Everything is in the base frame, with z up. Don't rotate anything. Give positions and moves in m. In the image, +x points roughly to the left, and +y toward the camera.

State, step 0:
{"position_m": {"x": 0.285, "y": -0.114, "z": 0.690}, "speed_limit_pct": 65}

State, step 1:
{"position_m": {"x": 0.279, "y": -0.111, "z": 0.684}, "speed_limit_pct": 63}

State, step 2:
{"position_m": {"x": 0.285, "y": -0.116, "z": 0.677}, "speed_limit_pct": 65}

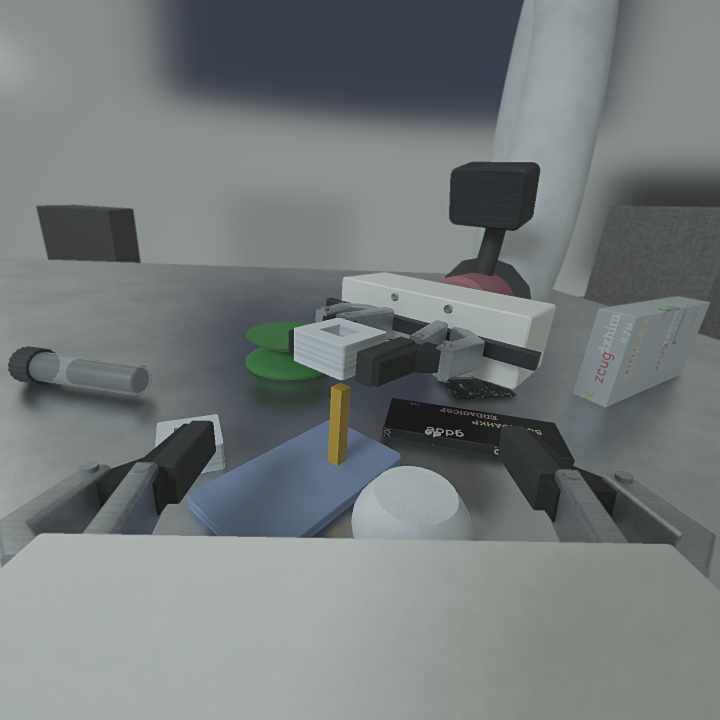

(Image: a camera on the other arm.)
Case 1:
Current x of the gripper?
0.285

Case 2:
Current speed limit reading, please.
65%

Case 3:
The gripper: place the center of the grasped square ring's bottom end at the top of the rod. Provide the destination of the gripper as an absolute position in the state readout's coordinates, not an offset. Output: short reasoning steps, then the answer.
Now at {"x": 0.285, "y": -0.116, "z": 0.677}
Move by {"x": -0.001, "y": 0.000, "z": -0.012}
x: 0.285 - 0.001 = 0.284
y: -0.116 + 0.000 = -0.116
z: 0.677 - 0.012 = 0.665
So: {"x": 0.284, "y": -0.116, "z": 0.665}

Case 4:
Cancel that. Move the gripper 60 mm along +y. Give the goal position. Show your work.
Now at {"x": 0.285, "y": -0.116, "z": 0.677}
Move by {"x": 0.000, "y": 0.060, "z": 0.000}
x: 0.285 + 0.000 = 0.285
y: -0.116 + 0.060 = -0.056
z: 0.677 + 0.000 = 0.677
So: {"x": 0.285, "y": -0.056, "z": 0.677}

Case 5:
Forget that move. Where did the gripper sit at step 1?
{"x": 0.279, "y": -0.111, "z": 0.684}
